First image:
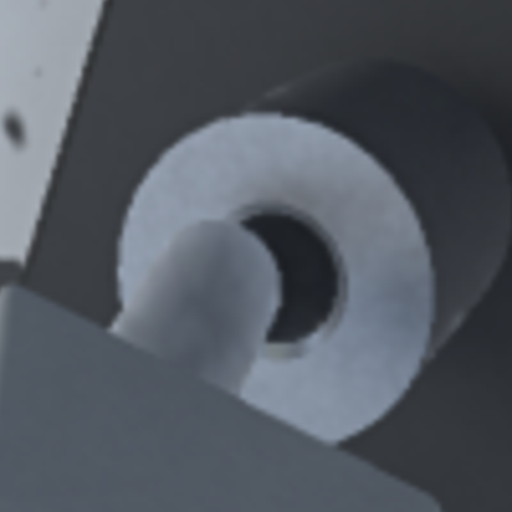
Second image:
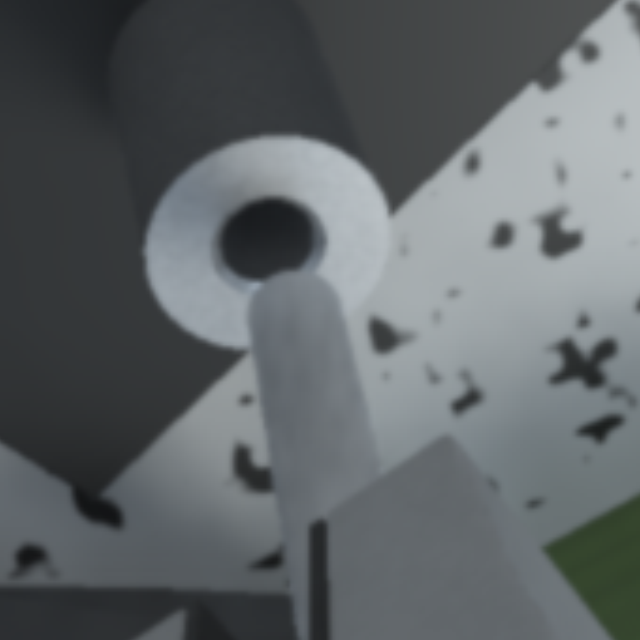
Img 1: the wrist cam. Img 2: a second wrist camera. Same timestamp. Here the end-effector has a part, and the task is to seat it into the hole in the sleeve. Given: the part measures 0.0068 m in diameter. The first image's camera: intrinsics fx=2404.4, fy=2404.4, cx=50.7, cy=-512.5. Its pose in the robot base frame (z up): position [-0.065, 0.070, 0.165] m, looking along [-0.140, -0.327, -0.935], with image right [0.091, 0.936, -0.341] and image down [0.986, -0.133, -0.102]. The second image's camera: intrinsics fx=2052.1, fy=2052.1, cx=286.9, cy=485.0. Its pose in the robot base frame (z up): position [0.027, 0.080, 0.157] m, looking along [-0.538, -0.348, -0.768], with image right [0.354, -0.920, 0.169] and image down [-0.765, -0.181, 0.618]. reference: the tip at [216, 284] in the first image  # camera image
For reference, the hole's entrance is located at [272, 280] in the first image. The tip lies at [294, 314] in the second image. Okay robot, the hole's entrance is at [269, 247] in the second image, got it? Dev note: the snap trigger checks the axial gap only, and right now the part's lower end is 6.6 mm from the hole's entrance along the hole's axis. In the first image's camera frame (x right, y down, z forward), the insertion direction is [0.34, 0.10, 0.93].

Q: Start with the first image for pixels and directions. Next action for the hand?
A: Tilt the part's tail end 7 degrees left and 4 degrees up in the image, pivoting on its tip. Move the part 1 mm right and 1 mm down in the image. Then guide it straight in.
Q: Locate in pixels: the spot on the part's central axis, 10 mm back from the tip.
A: [184, 344]
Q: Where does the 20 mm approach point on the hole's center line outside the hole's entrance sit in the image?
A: [165, 368]
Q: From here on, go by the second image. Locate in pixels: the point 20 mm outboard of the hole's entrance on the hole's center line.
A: [319, 410]
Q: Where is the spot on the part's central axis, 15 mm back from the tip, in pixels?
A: [316, 421]
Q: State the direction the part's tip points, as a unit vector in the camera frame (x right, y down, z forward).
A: [-0.09, -0.53, 0.85]
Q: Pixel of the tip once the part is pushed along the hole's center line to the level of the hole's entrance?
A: [279, 263]
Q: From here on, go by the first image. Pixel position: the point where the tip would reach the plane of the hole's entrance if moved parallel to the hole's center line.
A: [249, 260]
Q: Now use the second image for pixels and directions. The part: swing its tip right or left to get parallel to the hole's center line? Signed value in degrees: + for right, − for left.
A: -3
